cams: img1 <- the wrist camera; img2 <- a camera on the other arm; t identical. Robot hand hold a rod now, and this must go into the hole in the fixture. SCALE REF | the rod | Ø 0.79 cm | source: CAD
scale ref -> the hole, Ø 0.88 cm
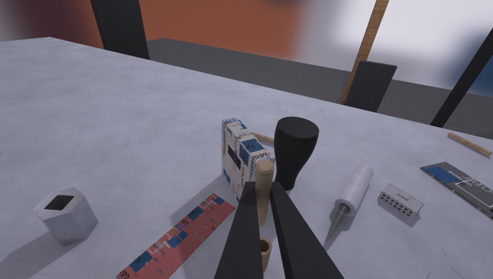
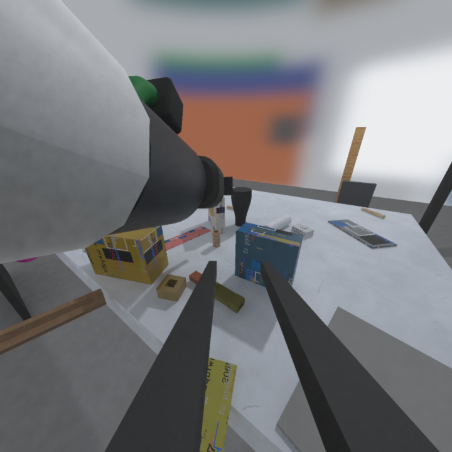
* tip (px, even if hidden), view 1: (259, 220)
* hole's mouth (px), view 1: (262, 245)
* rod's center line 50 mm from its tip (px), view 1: (264, 173)
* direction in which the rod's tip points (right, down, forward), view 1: [0.00, 0.71, 0.71]
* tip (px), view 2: (212, 215)
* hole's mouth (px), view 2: (216, 231)
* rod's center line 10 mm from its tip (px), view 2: (211, 209)
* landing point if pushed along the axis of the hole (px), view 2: (213, 231)
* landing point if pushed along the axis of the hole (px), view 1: (255, 244)
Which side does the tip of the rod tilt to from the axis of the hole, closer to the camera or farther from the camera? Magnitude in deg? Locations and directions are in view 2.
farther, 9.7 deg
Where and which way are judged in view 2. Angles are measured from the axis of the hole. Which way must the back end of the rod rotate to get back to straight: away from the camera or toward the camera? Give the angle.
Away from the camera, 9.7°
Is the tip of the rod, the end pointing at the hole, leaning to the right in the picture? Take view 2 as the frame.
Yes
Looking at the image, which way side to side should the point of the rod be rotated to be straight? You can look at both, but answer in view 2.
Left
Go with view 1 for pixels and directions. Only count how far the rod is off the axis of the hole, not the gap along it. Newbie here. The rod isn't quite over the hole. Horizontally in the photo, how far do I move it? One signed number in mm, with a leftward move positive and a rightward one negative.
-5.0 mm
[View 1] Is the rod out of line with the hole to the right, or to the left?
left
